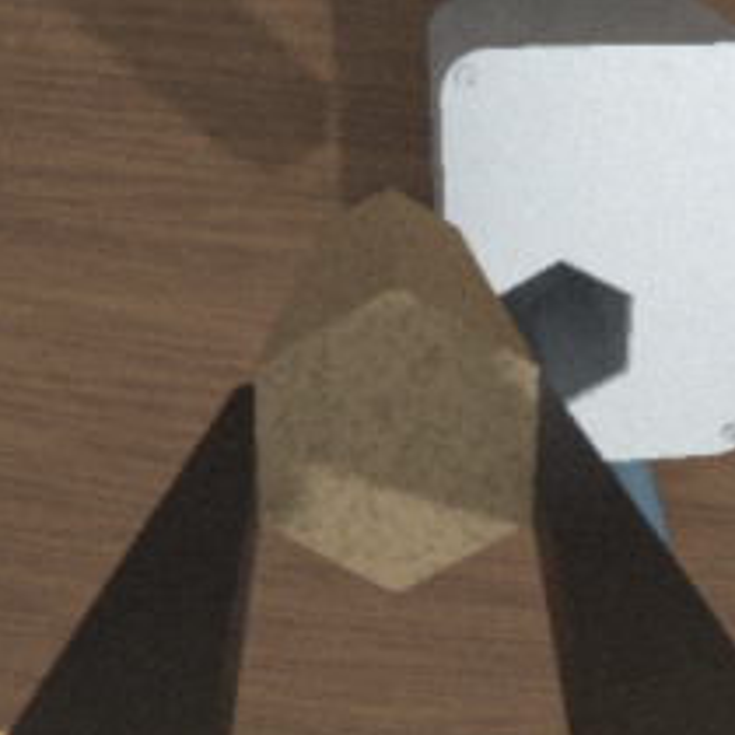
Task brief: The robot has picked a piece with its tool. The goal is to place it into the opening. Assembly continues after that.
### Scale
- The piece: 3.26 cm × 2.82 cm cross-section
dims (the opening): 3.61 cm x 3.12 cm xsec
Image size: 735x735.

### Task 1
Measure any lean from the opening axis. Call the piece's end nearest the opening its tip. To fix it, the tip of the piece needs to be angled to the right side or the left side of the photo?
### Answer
It needs to be angled to the right side.
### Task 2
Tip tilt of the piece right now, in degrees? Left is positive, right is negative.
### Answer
+3°
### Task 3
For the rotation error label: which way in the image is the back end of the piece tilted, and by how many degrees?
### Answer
Right, 3°
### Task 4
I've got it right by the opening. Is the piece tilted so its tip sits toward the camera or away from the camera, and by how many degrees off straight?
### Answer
Tip away from the camera, 14°
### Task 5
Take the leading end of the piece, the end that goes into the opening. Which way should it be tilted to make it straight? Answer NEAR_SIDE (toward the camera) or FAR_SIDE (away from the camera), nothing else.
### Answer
NEAR_SIDE
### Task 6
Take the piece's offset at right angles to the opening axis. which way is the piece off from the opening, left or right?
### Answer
left
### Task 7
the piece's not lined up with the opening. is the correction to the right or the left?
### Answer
to the right
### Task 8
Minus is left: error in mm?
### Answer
-32.7 mm
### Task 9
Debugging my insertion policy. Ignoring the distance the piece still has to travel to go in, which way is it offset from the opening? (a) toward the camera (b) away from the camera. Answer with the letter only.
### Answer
a
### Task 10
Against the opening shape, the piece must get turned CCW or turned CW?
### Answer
CCW
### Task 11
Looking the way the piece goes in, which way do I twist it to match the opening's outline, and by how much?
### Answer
Counterclockwise, 3°
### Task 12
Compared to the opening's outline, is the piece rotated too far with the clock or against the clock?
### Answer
with
